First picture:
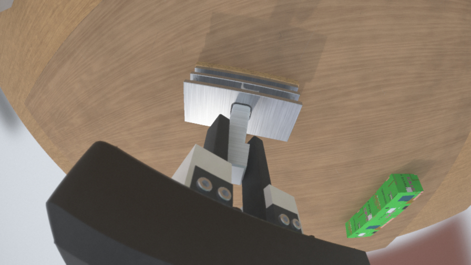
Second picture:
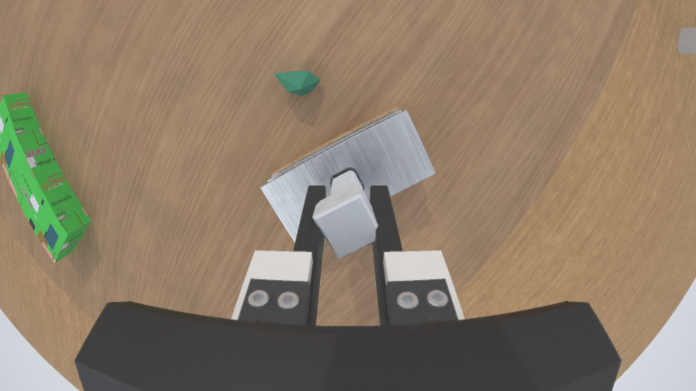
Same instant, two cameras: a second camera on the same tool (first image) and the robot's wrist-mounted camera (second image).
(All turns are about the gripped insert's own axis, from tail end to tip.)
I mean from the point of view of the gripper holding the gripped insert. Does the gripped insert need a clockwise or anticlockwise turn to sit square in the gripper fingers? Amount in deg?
27.7 deg clockwise

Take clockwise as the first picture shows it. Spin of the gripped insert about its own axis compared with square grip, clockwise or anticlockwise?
Anticlockwise

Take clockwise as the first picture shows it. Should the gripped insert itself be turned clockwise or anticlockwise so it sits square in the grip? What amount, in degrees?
27.7 deg clockwise

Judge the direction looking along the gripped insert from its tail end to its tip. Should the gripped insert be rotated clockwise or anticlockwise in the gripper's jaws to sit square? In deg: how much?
27.7 deg clockwise
